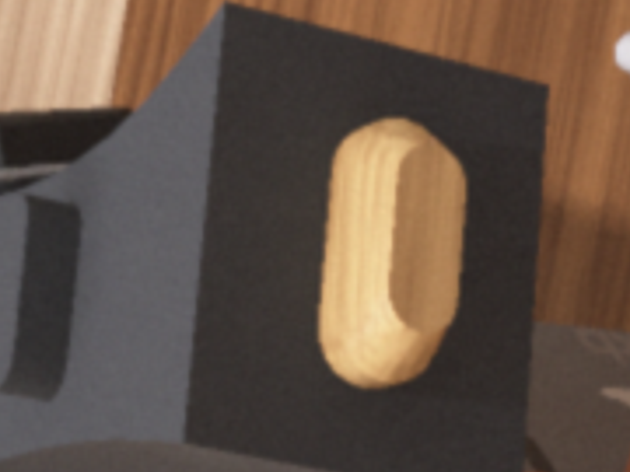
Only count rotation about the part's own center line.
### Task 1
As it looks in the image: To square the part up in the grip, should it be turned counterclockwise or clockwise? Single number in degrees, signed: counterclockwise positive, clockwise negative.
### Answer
18
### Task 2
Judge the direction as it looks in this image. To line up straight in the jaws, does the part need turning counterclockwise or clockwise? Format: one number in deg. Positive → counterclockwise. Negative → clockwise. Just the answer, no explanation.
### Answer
18
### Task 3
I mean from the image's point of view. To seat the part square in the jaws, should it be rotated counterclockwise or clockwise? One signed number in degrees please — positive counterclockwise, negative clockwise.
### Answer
18
